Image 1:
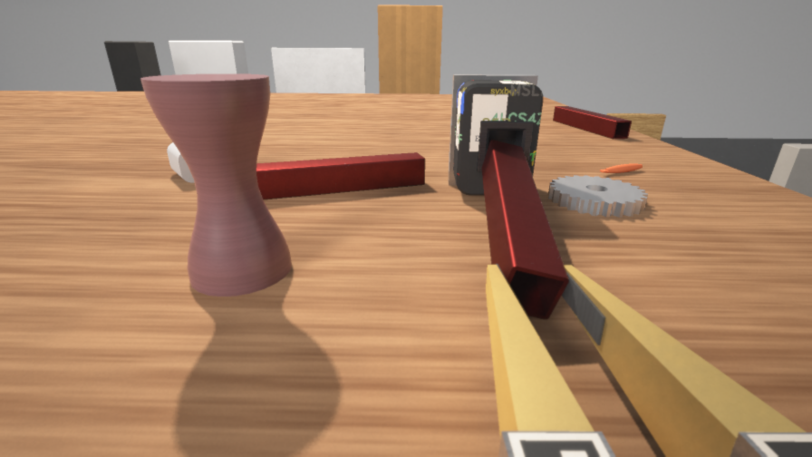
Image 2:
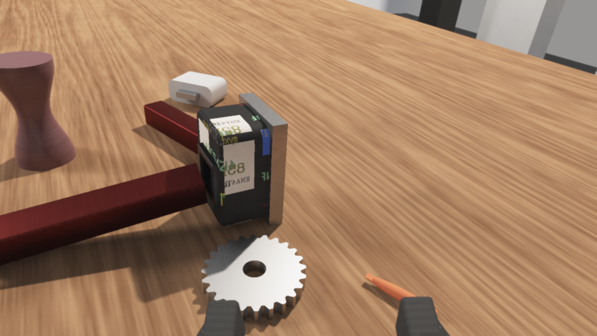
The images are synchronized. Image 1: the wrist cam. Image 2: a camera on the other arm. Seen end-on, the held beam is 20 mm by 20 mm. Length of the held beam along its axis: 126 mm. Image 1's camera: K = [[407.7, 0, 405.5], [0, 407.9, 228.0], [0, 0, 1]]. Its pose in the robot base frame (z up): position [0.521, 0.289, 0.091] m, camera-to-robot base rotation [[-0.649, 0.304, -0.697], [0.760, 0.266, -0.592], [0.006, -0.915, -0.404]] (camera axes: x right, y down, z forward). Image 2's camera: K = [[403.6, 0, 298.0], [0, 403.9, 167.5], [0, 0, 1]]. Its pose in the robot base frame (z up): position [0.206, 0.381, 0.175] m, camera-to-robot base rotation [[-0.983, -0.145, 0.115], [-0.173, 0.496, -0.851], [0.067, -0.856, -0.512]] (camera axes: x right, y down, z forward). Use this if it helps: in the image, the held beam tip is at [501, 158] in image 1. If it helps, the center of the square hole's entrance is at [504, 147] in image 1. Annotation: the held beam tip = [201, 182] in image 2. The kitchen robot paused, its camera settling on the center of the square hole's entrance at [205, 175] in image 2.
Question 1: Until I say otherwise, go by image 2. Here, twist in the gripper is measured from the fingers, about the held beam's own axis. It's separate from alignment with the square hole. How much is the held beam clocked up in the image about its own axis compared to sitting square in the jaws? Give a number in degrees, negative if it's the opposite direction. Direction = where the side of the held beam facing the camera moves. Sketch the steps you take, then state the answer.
Across its tip, its midline runs from [198, 172] to [206, 193]
Square in the fingers, that would run from [198, 174] to [205, 191]
So it's rolled about 11° down in the image
Final answer: -11
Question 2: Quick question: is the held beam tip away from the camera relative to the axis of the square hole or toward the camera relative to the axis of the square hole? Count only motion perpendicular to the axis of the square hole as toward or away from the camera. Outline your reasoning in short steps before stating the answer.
Image 2: tip at [201, 182], square hole at [205, 175]
Image 1: tip at [501, 158], square hole at [504, 147]
Let g be the gap along the axis, d the offset away from image 2's camera, and s the offset downward in image 2
s ≈ 4.1 mm
In image 2 it looks 3.3 mm out along the axis: 0.97 g + 0.22 d = 3.3
In image 1 it looks -5.4 mm across the axis (right is positive): -0.99 d - 0.16 s = -5.4
Solving: g = 2.3 mm, d = 4.8 mm
Final answer: Away
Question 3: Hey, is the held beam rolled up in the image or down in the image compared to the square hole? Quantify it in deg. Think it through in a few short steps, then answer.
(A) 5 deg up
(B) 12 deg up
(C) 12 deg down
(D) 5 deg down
Across its tip, its midline runs from [198, 172] to [206, 193]
Matched to the square hole, that would run from [198, 174] to [205, 191]
So it's rolled about 12° down in the image
Final answer: C
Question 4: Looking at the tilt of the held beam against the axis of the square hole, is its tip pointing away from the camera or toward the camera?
Toward
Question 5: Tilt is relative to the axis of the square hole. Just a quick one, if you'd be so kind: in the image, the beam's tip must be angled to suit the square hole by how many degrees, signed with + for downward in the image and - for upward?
+4°
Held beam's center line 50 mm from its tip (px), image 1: [509, 195]
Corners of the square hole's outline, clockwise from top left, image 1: [489, 130], [523, 131], [519, 164], [486, 163]
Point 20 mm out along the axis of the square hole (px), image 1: [511, 155]
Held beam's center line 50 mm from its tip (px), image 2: [120, 206]
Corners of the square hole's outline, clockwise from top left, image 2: [200, 154], [209, 169], [211, 197], [201, 180]
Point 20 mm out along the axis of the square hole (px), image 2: [173, 182]
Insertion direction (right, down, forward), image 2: [0.88, -0.19, 0.44]
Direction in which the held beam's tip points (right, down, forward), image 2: [0.91, -0.27, 0.30]
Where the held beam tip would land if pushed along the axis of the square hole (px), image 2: [205, 182]
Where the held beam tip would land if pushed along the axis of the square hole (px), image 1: [501, 157]
